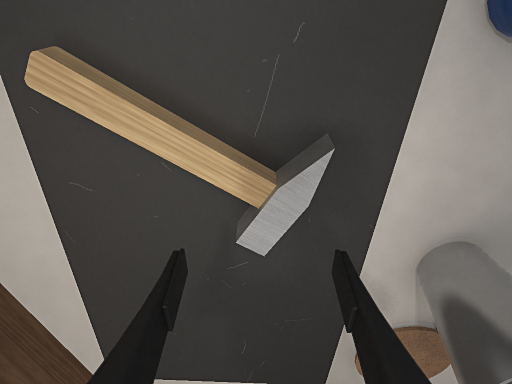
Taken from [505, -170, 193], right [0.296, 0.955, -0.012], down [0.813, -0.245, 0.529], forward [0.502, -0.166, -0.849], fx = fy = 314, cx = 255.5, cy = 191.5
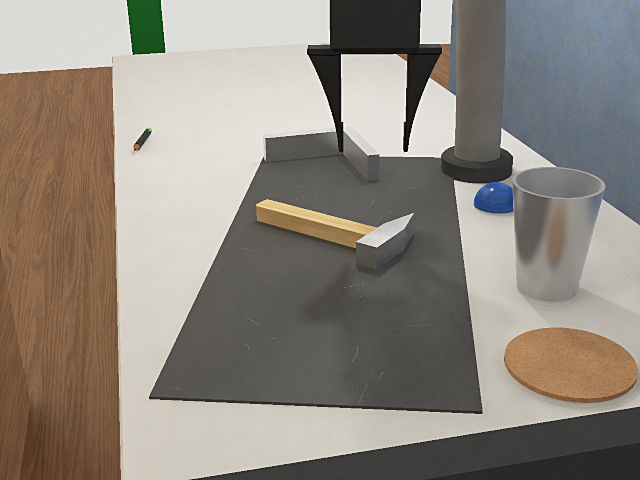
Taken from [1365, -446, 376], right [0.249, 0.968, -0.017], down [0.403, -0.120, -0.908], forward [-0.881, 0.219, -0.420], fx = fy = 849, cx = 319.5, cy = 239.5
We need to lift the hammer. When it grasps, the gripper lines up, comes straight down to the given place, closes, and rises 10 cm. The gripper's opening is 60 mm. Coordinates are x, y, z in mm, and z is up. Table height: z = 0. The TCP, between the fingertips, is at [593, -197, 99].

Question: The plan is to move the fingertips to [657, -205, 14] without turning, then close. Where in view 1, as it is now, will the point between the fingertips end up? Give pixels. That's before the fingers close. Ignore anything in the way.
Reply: [274, 241]

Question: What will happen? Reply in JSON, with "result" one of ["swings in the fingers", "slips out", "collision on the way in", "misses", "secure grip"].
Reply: {"result": "slips out"}

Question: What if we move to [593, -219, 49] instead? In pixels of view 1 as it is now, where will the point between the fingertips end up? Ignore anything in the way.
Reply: [222, 204]

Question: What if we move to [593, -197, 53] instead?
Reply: [259, 198]

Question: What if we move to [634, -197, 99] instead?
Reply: [284, 321]

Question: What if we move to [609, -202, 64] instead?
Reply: [260, 236]

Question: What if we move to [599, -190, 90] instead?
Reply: [279, 252]

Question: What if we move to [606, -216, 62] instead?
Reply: [232, 235]
